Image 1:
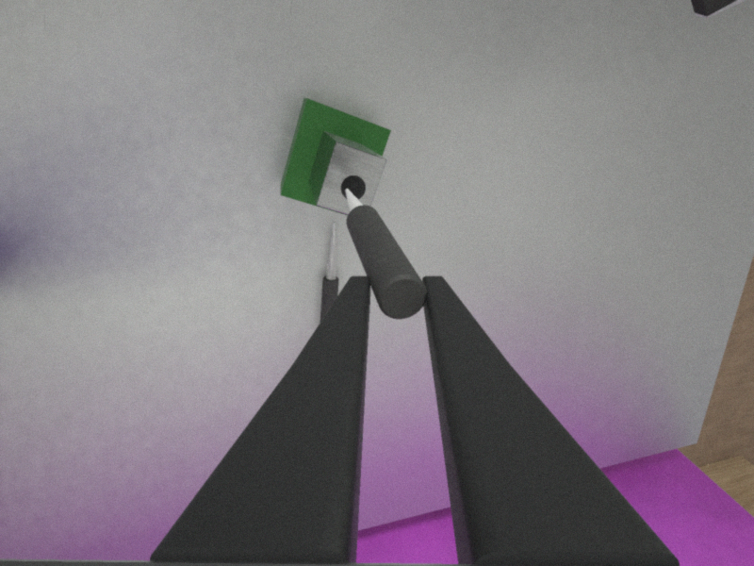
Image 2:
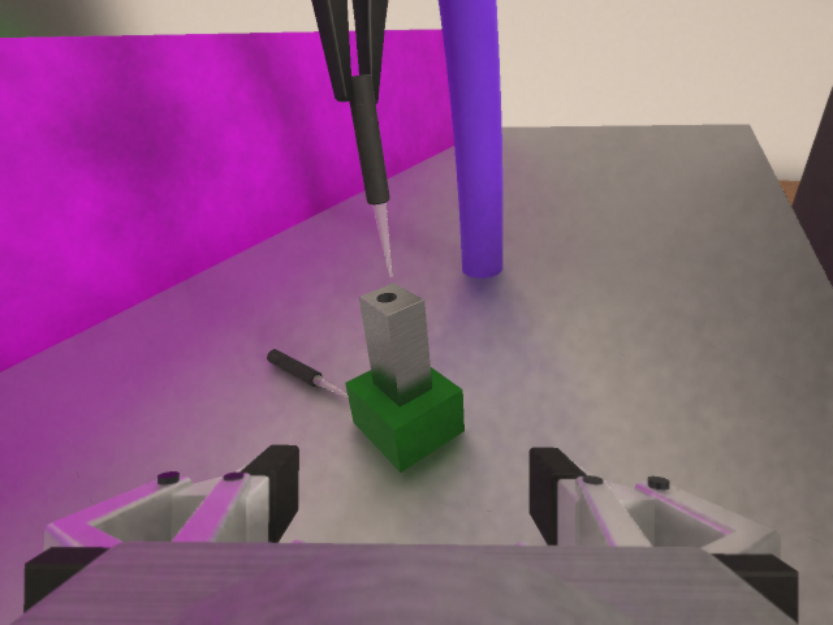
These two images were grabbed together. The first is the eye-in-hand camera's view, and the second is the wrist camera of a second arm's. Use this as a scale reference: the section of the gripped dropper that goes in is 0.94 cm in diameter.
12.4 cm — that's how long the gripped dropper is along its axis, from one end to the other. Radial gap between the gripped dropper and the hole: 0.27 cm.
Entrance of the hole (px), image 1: (353, 188)
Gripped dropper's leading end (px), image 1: (347, 190)
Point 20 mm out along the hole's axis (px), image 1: (359, 195)
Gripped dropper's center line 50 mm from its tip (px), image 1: (362, 219)
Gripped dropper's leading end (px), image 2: (391, 276)
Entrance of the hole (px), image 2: (386, 297)
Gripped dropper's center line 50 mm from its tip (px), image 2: (379, 205)
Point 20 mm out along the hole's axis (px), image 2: (383, 271)
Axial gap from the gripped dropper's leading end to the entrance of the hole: 14.2 mm
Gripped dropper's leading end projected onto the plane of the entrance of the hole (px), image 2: (393, 294)
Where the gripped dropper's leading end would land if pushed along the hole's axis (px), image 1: (343, 185)

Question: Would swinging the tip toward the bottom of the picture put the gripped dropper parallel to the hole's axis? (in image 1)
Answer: Yes

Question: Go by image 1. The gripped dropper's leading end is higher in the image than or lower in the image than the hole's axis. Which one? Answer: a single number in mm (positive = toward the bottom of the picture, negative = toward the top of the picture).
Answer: -1.7

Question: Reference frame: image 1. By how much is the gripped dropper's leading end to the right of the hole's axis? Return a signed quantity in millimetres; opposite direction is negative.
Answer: -5.6
